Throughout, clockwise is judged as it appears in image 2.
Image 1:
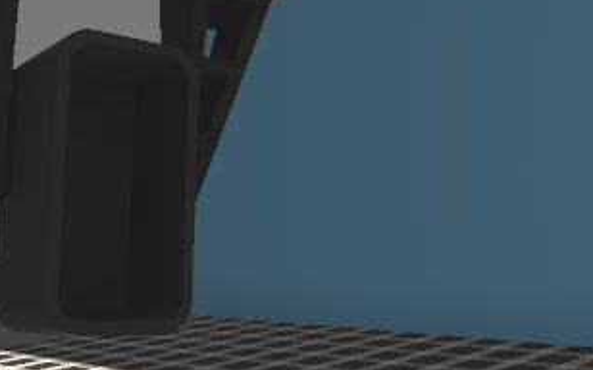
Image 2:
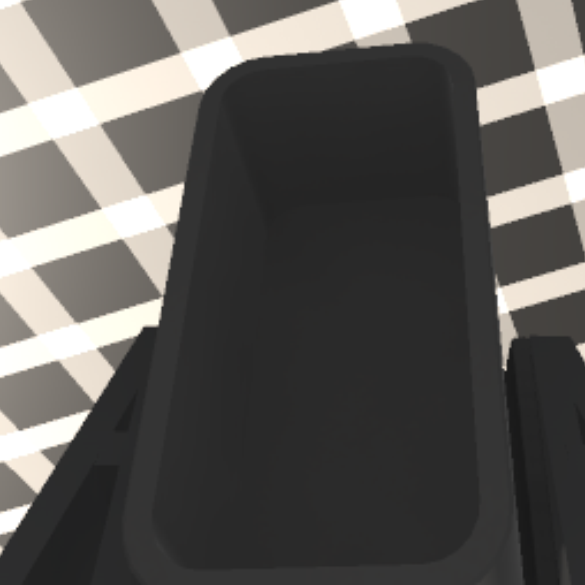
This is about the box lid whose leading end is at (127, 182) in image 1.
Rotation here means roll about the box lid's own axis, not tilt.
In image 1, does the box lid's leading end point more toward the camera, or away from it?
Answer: Toward
